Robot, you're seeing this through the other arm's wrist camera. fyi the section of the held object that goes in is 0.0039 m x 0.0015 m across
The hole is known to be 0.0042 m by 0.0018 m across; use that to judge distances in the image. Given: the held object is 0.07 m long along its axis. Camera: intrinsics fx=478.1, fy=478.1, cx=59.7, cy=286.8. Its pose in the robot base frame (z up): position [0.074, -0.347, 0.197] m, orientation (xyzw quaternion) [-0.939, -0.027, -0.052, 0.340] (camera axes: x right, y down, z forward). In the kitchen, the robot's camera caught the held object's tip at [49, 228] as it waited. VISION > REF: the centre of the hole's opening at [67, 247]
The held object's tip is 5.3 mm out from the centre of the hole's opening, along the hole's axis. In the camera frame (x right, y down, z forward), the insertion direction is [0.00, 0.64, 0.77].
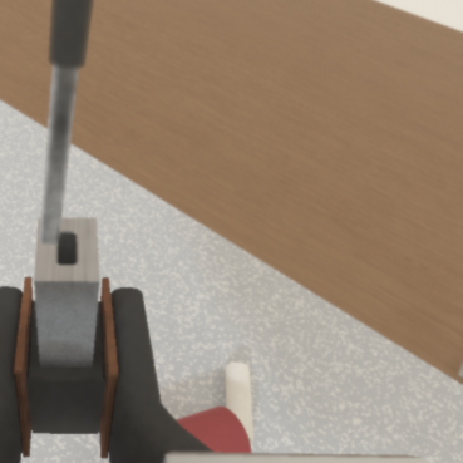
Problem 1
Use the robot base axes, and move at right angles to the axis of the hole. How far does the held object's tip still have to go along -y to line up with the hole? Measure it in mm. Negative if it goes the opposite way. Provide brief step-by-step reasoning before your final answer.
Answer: Move right ≈ 1.5 mm, along [0.99, 0.02, 0.12]
Move farther from the camera ≈ 3.0 mm, along [-0.02, 1.00, 0.00]
y: 1.5 × 0.02 + 3.0 × 1.0 = 3.0 mm
Answer: -3.0

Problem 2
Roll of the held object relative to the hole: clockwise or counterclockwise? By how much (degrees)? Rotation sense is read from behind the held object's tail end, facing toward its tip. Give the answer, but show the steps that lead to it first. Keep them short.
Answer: Across its tip, its midline runs from [40, 227] to [59, 229]
Matched to the hole, that would run from [40, 227] to [59, 229]
So it's rolled about 0°
Answer: 0°

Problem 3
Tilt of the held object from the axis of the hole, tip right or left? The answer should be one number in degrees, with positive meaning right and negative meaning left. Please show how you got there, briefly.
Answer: Tip at [49, 228]
10 mm back along its center line: [61, 108]
If it were straight, that would be at [46, 111]
The difference has a component of 14.8 px right
At about 15.83 px/mm, that's 14.8 / 15.83 = 0.9 mm
Its tail end leans asin(0.9 / 10) = 5° that way, so its tip points left
Answer: -5

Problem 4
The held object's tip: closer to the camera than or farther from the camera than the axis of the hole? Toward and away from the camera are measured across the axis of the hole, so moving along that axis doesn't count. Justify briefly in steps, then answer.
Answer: Tip at [49, 228], hole at [67, 247]
Gap along the axis ≈ 5.3 mm
Pushed straight in, it lands at [51, 272]
Its miss has a component of 24.7 px closer to the camera
Scale that way ≈ 8.21 px/mm
Offset = 24.7 / 8.21 = 3.0 mm
Answer: Closer

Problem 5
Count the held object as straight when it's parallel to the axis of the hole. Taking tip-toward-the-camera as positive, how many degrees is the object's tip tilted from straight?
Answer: 3 degrees

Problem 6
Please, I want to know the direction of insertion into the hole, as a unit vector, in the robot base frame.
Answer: [0.12, 0.00, -0.99]

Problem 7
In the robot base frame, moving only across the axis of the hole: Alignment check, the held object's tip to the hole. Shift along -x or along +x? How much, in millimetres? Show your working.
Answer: Move right ≈ 1.5 mm, along [0.99, 0.02, 0.12]
Move farther from the camera ≈ 3.0 mm, along [-0.02, 1.00, 0.00]
x: 1.5 × 0.99 + 3.0 × -0.02 = 1.4 mm
Answer: 1.4 mm +x

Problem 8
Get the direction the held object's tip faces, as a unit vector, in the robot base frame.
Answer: [0.03, -0.04, -1.00]

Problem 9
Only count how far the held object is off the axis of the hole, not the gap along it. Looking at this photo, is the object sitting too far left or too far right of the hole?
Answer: It's sitting too far left.
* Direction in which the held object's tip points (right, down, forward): [-0.09, 0.67, 0.74]
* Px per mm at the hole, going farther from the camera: 7.9
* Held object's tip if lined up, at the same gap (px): [67, 203]
